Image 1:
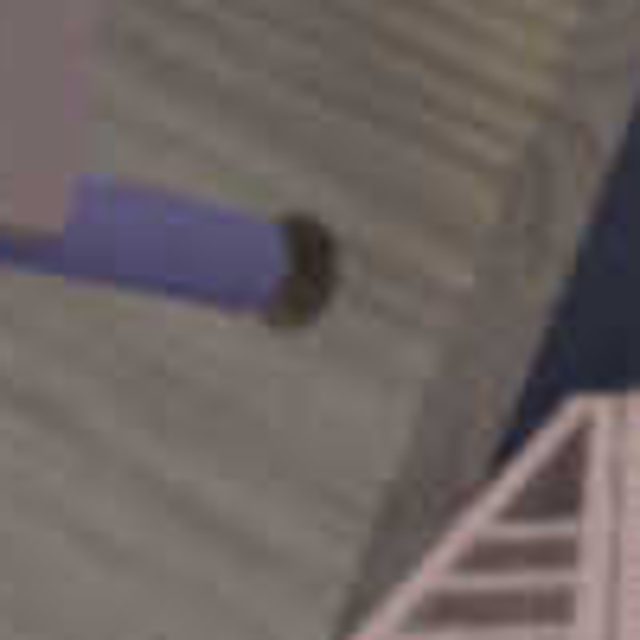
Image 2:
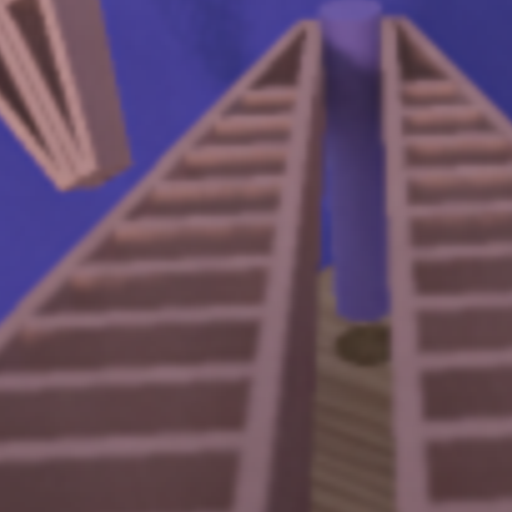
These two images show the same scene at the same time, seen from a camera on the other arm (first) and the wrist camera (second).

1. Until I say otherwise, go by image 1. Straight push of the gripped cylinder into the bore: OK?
Yes. It's lined up and straight, so guide it straight in.
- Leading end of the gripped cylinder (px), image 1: (249, 263)
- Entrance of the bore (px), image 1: (293, 272)
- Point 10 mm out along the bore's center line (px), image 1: (210, 256)
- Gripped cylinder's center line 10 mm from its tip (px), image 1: (162, 244)
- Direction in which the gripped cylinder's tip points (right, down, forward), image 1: [0.53, 0.19, 0.83]
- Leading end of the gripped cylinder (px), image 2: (365, 305)
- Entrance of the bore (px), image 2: (370, 344)
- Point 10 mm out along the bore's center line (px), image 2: (366, 276)
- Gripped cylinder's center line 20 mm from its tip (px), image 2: (358, 165)
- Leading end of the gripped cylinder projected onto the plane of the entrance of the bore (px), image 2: (367, 344)
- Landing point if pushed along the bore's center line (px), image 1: (295, 272)
